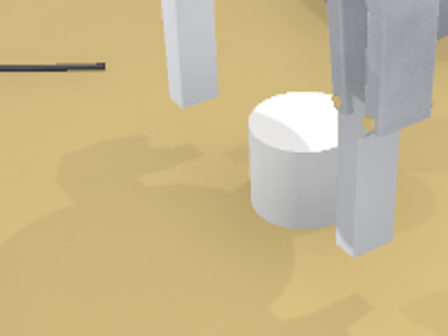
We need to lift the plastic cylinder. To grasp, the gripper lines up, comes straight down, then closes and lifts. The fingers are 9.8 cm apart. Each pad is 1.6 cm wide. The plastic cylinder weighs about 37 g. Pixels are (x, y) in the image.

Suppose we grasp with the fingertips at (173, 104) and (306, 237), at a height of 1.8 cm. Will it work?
No.
